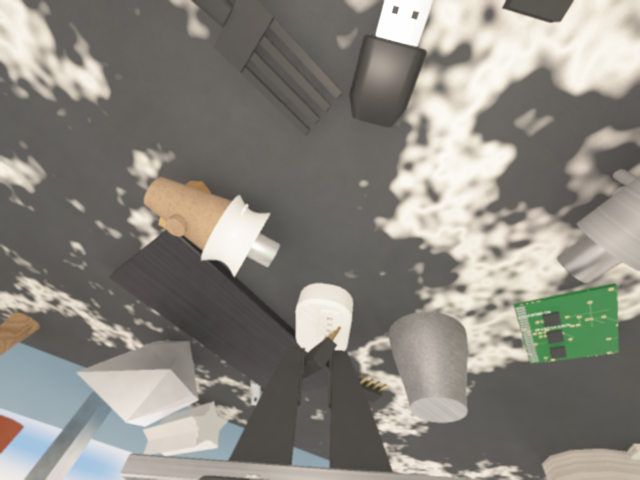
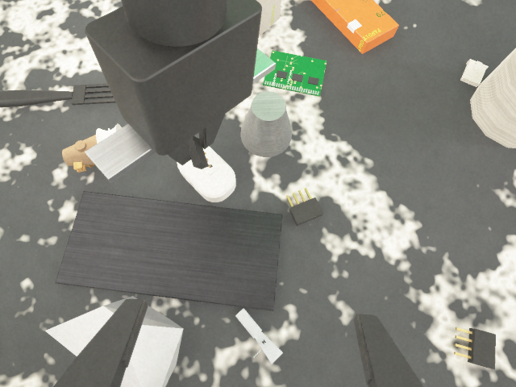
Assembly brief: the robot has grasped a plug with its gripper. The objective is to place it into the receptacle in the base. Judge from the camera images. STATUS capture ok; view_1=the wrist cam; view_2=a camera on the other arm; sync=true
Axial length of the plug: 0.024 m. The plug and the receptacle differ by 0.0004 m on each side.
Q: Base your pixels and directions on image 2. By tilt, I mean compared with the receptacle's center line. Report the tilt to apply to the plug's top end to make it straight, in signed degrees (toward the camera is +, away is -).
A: -9°
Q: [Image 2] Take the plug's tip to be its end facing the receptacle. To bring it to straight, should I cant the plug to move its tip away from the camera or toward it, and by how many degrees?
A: Tip toward the camera, 9°
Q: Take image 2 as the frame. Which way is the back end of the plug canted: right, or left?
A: It's canted left.
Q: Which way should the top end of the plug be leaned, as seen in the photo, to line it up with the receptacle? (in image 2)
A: Right
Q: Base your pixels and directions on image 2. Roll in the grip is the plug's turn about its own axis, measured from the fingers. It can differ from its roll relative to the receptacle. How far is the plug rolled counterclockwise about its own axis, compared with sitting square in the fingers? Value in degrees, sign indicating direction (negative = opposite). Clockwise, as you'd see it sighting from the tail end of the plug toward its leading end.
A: -26
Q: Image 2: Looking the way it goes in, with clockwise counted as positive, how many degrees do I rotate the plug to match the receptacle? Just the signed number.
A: -26
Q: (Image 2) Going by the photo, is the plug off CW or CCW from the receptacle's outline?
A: It's off 26° CW.
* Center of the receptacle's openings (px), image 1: [328, 328]
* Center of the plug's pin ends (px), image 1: [332, 332]
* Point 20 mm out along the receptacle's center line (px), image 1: [323, 363]
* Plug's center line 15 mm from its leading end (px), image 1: [318, 354]
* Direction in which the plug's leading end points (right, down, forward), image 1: [0.51, -0.51, 0.69]
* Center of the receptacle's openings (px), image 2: [203, 159]
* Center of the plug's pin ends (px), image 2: [206, 156]
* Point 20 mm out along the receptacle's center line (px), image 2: [200, 147]
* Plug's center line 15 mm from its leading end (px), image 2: [198, 153]
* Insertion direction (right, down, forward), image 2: [0.00, 0.34, 0.94]
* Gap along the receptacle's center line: 1.7 mm
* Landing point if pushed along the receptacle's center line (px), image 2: [206, 157]
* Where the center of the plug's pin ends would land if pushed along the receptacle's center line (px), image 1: [333, 329]
